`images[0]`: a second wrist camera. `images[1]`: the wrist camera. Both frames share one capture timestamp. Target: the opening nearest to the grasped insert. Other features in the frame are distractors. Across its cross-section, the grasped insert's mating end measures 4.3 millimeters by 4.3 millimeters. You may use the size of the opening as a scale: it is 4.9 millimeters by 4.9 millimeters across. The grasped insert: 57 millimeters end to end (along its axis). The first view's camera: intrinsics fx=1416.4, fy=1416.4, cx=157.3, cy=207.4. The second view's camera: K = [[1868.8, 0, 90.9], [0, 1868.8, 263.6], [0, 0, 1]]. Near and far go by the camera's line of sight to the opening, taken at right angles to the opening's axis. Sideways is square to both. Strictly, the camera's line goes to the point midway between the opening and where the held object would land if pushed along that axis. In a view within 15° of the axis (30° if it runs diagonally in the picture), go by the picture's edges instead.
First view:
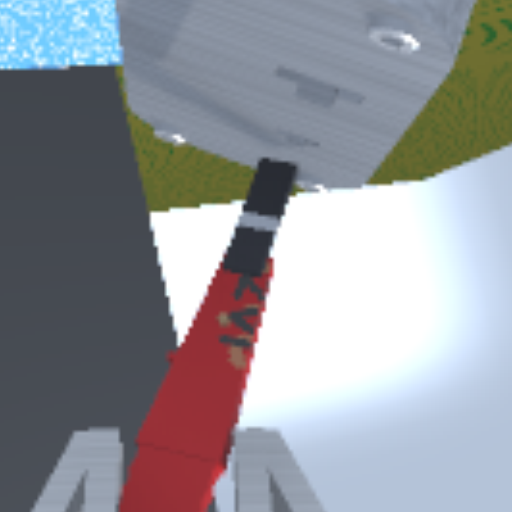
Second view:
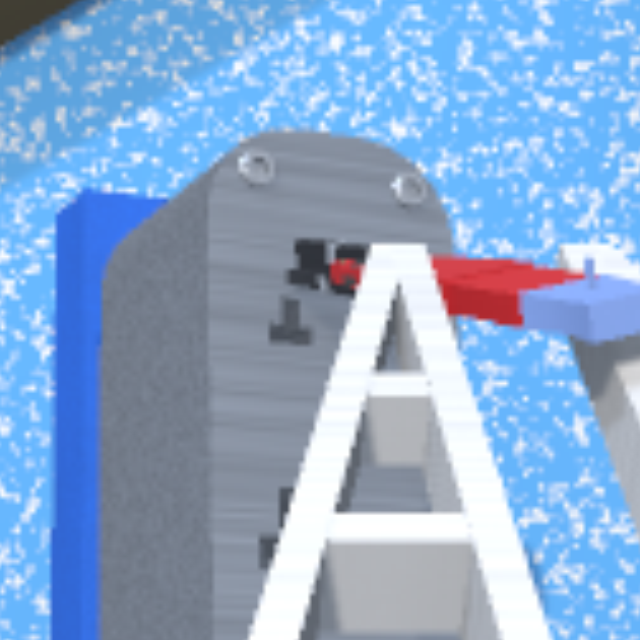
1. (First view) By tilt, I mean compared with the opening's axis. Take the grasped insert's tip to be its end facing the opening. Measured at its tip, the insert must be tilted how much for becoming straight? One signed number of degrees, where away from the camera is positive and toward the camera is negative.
-21°

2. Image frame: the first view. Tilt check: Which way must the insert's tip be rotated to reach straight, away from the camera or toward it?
The tip must be rotated 21° toward the camera.

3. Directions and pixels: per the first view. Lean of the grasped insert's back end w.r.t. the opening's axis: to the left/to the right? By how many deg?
0°

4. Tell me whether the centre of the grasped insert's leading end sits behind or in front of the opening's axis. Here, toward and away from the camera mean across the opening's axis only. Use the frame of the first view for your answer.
behind

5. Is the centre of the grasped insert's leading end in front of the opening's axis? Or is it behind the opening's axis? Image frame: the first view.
behind

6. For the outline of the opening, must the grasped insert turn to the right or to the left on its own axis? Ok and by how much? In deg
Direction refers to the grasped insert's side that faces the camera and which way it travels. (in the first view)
Unclear from this view: probably between 1° right and 31° right. I'd look again from closer, or from another side.
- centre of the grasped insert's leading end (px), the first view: (281, 171)
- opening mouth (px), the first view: (296, 140)
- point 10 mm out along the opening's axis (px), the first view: (265, 226)
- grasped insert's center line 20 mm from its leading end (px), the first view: (228, 322)
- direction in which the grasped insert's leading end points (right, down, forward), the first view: [0.32, -0.81, 0.49]
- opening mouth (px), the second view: (290, 321)
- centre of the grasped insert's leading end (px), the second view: (303, 259)
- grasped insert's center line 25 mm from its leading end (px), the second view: (424, 279)
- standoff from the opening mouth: 2.5 mm
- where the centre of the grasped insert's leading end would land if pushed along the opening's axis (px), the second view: (292, 266)
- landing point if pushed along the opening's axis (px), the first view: (288, 150)

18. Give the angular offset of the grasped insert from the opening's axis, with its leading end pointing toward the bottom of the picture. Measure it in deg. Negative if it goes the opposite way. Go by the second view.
-17

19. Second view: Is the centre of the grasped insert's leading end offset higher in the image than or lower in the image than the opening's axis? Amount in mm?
higher, 4.7 mm

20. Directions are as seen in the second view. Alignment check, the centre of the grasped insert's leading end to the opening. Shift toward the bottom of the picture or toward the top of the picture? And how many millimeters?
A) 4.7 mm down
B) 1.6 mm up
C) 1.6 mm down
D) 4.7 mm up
A
